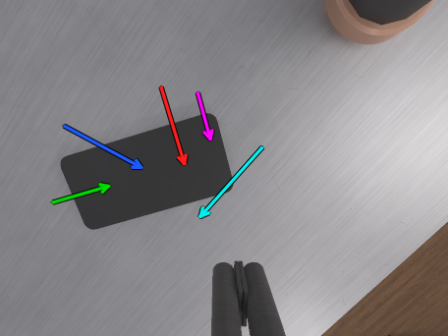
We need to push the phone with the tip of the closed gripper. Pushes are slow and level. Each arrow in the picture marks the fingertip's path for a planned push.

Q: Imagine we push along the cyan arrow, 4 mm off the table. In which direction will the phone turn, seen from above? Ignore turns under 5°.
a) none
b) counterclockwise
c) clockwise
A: c
